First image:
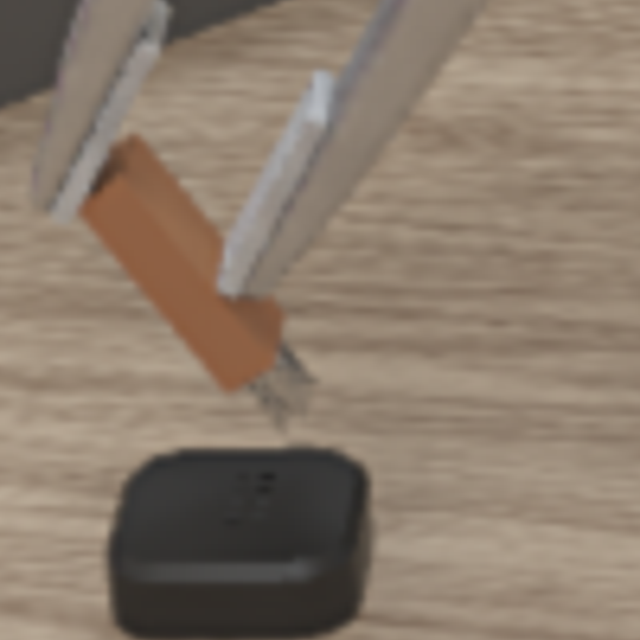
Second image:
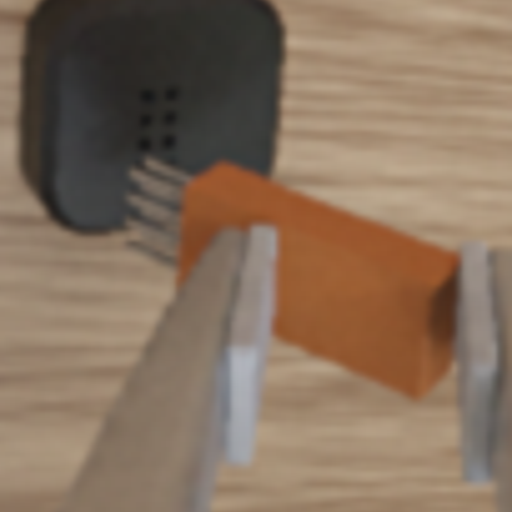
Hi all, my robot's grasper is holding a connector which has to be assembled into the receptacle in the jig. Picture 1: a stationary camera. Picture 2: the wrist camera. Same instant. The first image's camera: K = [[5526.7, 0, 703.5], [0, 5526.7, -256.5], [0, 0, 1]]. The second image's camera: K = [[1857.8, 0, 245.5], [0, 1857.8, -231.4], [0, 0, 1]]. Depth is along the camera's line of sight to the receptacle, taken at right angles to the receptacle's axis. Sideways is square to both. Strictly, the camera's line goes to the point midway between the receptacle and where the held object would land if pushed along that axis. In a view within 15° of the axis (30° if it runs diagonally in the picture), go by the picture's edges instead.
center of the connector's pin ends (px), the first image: [298, 406]

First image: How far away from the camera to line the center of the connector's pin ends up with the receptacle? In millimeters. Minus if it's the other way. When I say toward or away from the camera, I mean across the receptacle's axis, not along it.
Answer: -1.8

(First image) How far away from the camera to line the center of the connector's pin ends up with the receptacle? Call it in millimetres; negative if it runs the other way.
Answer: -1.8
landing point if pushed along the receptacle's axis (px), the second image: [105, 164]

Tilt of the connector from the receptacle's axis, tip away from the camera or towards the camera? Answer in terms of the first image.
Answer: towards

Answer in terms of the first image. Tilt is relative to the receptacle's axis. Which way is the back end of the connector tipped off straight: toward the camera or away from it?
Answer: The back end is tipped away from the camera.
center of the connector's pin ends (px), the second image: [137, 202]
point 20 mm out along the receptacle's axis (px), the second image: [238, 219]
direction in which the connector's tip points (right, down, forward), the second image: [-0.83, -0.21, 0.51]

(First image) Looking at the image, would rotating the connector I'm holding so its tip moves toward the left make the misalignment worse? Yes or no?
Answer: No

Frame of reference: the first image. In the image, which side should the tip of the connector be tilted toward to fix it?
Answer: Left

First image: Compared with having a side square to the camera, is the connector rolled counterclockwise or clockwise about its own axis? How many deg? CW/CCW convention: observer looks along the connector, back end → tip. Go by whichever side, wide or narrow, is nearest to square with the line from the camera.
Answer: Unclear from this view: somewhere between 33° clockwise and 2° counterclockwise. I'd look again from closer, or from another side.
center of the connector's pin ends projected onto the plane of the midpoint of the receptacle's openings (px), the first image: [305, 481]
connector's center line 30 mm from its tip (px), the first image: [120, 187]
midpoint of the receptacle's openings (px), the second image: [158, 132]
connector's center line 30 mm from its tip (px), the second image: [417, 318]

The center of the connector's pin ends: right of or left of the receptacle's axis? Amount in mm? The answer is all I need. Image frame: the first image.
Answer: right, 5.8 mm
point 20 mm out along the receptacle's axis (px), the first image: [234, 326]
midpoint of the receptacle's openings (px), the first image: [250, 496]

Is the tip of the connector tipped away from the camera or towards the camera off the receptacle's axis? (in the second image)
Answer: towards

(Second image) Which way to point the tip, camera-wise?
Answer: Away from the camera.
